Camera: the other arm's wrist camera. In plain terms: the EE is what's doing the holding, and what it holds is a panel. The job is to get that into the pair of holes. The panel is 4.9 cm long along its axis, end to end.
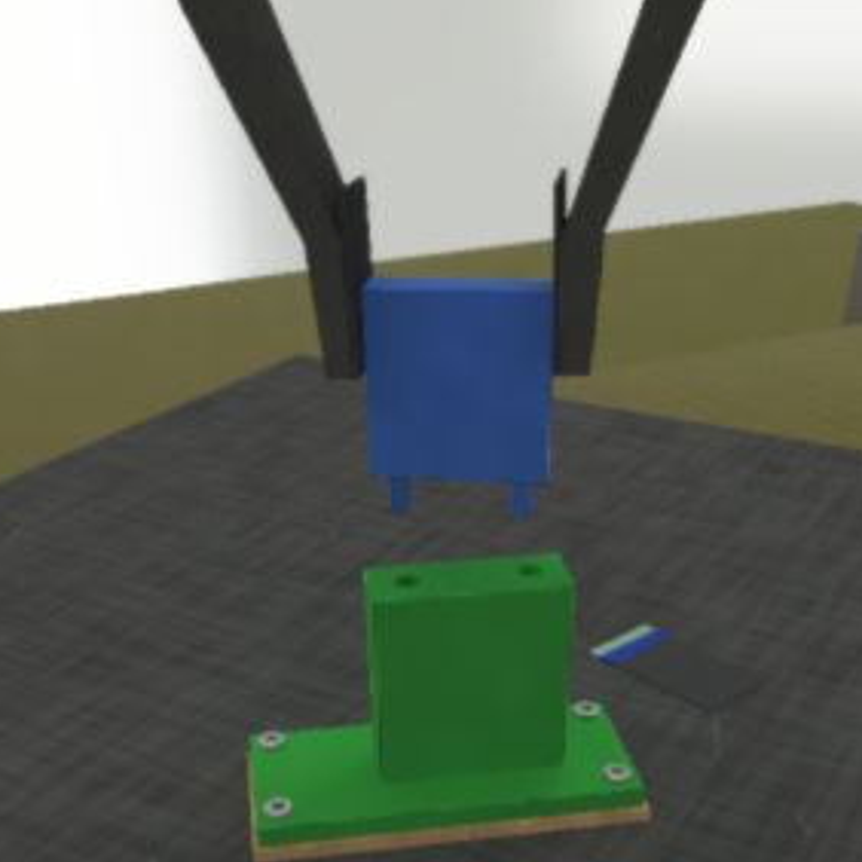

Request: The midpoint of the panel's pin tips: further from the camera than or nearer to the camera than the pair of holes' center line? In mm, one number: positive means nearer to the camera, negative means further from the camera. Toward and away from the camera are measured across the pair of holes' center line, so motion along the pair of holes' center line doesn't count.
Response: -18
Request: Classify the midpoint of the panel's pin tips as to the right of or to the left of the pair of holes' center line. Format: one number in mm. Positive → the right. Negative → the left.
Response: -2
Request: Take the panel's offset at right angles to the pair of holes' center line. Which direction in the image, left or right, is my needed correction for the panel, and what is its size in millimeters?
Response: Right, 2 mm
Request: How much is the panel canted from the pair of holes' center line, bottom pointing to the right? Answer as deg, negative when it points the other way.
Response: 0
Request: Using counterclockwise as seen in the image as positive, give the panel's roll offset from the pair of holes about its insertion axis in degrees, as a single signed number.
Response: -18
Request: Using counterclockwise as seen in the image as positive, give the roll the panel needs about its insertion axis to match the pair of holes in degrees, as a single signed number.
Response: 18
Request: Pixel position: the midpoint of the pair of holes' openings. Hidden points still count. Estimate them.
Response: (468, 576)
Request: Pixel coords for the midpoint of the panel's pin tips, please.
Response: (460, 513)
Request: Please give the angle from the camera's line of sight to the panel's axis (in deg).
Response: 68°
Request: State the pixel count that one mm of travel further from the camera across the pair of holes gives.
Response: 2.0
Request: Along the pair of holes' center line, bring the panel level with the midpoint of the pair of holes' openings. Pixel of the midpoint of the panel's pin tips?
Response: (460, 543)
